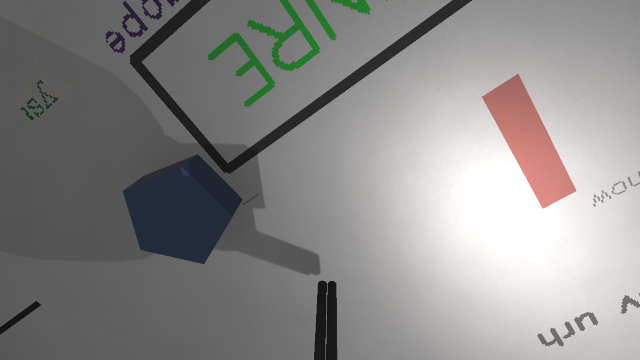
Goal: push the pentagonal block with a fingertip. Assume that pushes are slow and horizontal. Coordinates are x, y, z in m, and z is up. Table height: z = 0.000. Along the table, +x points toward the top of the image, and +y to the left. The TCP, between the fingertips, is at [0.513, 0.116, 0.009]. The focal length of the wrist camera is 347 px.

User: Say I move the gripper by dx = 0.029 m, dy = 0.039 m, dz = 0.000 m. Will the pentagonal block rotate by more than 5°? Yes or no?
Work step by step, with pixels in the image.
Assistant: The push goes from [327, 288] to [210, 213].
In the image, it goes mostly left.
The center of mass is at [184, 210]. Projected to the push's height, it's at [181, 213].
The push's line passes above the center of mass.
Pushing left, above the center of mass, turns it counterclockwise.
Answer: Yes

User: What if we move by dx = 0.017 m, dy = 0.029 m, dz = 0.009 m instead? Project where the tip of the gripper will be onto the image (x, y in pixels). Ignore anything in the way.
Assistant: [235, 262]

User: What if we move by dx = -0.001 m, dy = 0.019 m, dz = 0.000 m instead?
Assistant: [273, 288]
